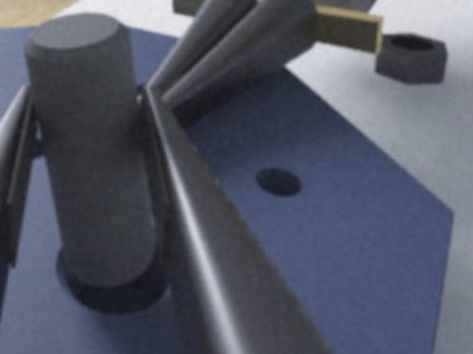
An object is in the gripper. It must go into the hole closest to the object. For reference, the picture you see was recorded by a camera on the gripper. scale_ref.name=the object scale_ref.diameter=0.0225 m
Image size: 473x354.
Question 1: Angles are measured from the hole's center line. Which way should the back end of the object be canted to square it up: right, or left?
It should be canted right.
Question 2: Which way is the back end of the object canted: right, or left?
It's canted left.
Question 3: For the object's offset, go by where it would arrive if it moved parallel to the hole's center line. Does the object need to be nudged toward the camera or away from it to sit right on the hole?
Away from it
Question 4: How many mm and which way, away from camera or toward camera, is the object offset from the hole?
2 mm toward the camera.
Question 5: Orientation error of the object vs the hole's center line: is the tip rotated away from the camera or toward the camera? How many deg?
Away, 2°
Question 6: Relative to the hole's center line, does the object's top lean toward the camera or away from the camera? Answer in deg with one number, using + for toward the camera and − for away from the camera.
2
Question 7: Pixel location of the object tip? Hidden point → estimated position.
(109, 253)
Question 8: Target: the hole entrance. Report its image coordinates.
(117, 261)
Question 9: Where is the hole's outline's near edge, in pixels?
(119, 308)
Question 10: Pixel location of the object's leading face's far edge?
(108, 225)
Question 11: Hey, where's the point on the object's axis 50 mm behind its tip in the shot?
(82, 74)
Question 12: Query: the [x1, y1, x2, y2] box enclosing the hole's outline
[63, 222, 171, 308]
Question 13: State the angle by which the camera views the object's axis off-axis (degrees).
44°
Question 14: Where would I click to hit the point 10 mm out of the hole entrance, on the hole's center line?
(115, 229)
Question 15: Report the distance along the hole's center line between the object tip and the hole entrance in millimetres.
4 mm
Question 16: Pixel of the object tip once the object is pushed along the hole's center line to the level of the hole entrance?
(110, 267)
